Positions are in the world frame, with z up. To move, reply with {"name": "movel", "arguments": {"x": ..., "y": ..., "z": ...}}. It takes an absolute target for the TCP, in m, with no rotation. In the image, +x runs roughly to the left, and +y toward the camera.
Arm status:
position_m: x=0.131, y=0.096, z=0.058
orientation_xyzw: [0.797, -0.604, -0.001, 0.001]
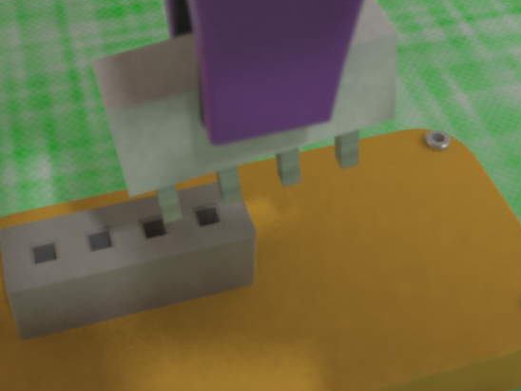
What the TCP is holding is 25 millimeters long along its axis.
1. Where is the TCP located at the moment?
x=0.131, y=0.096, z=0.058

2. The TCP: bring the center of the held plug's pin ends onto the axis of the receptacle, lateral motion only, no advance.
{"name": "movel", "arguments": {"x": 0.150, "y": 0.091, "z": 0.058}}
